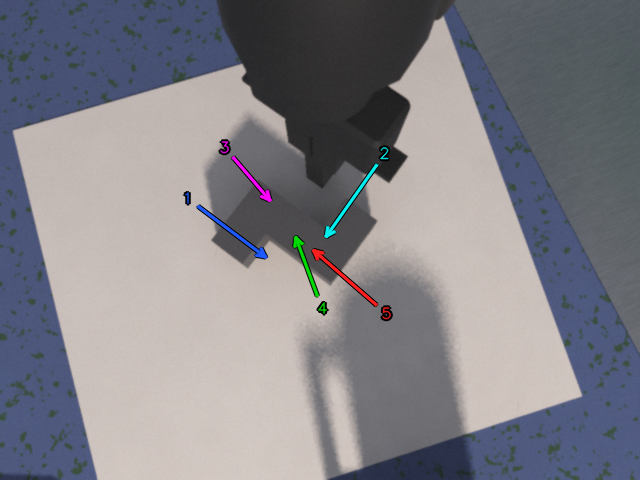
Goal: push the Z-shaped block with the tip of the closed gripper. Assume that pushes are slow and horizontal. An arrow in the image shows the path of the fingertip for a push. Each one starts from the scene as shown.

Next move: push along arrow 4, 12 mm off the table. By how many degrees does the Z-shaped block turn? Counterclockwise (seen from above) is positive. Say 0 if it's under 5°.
20

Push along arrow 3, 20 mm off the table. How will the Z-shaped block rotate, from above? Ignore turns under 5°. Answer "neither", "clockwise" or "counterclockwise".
neither

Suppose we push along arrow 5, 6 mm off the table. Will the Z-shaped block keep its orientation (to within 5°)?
Yes
